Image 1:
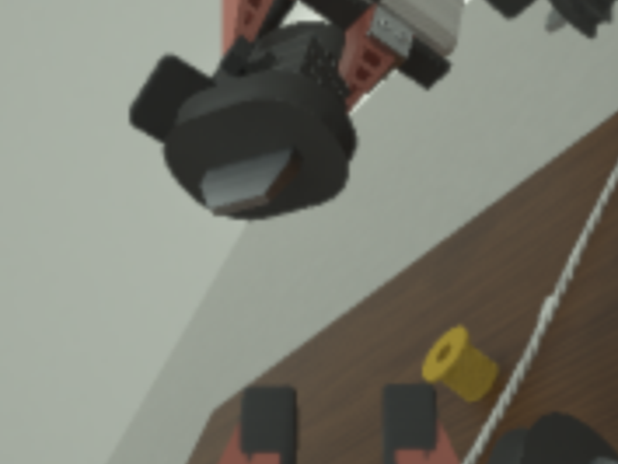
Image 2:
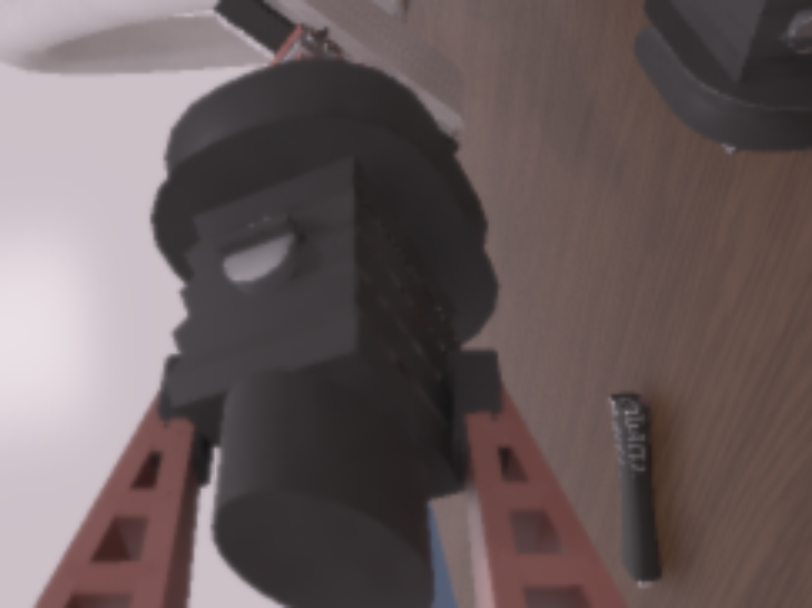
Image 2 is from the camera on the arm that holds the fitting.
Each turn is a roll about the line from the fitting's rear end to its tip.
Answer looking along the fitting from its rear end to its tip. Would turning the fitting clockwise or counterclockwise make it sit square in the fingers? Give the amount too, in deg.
clockwise, 25 degrees
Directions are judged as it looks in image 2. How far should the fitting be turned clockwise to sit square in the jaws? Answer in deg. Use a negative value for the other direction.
25
